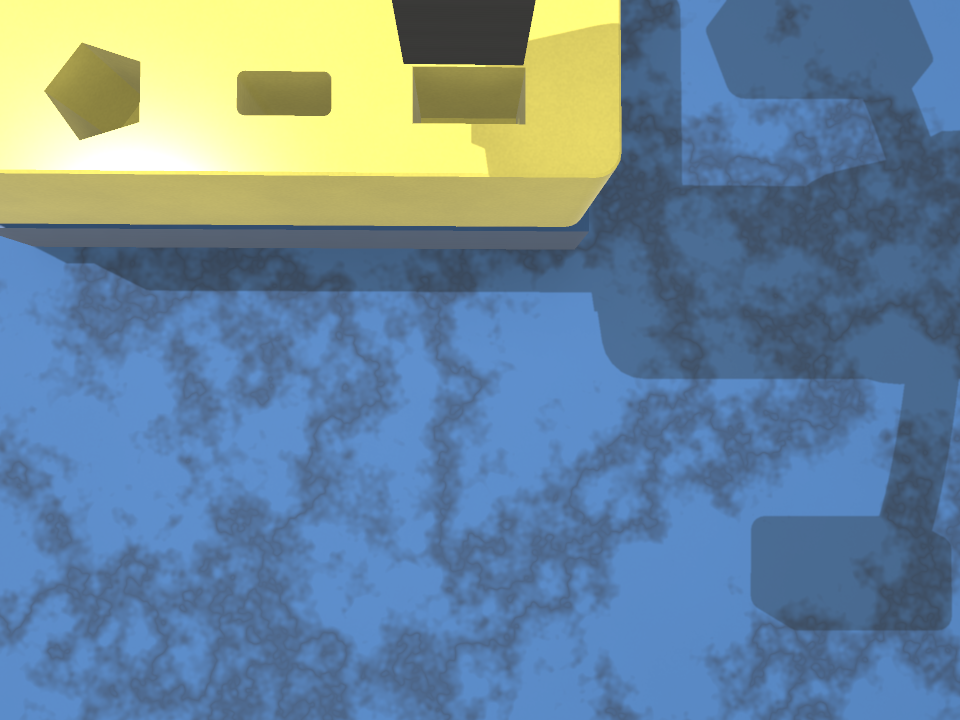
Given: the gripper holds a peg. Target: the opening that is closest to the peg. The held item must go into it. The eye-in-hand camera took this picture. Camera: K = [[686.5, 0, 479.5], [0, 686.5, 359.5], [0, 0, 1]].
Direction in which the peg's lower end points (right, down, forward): [-0.02, 0.04, 1.00]
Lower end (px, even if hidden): (463, 40)
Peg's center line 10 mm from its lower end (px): (463, 11)
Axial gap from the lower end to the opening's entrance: 0.025 m
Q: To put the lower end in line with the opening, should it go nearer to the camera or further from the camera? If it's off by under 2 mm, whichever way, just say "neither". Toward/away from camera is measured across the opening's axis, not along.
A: neither
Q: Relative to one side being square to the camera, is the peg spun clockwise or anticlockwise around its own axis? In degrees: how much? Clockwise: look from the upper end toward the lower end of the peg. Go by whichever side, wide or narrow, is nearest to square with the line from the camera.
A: 0 deg
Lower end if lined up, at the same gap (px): (469, 37)
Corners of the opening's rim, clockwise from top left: (412, 66), (525, 67), (525, 124), (412, 123)
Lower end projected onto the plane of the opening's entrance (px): (463, 97)
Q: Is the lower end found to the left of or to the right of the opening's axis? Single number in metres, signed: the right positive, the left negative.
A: -0.001
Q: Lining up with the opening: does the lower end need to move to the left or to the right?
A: Right
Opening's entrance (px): (469, 95)
